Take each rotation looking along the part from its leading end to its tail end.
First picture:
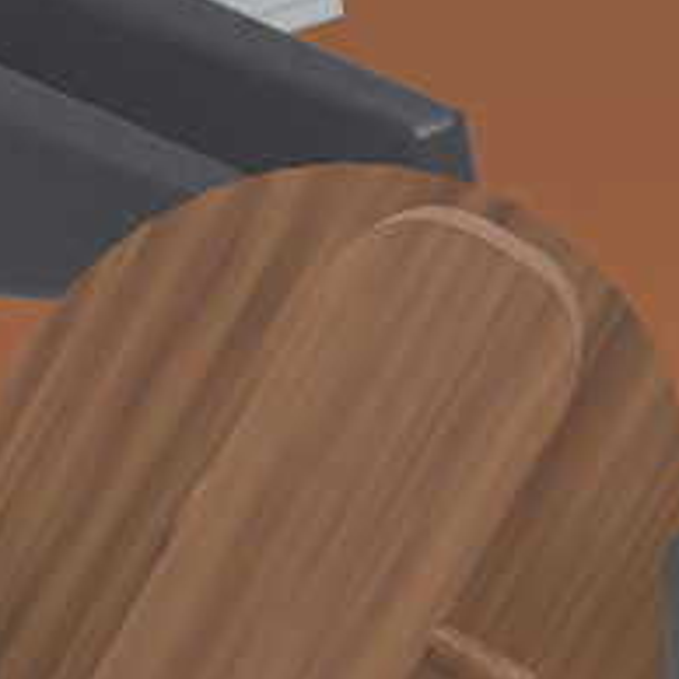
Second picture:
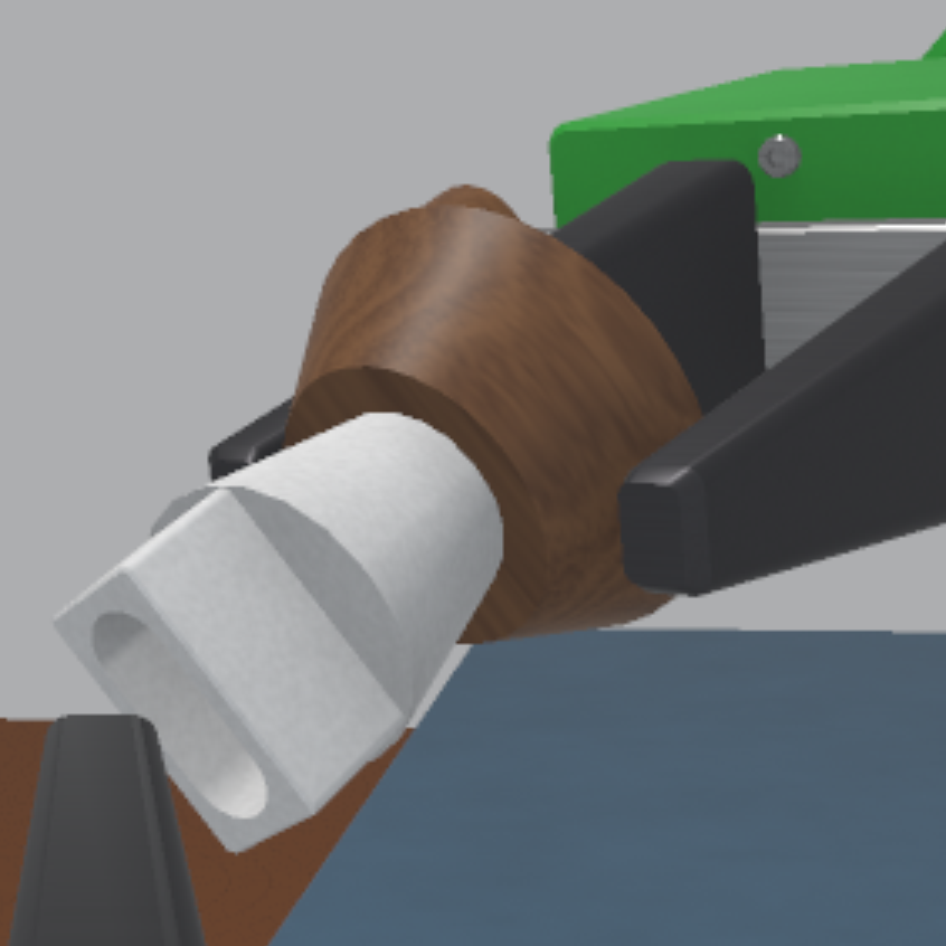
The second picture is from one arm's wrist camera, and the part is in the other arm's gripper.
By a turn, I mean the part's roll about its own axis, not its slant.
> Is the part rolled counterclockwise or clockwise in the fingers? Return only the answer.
counterclockwise
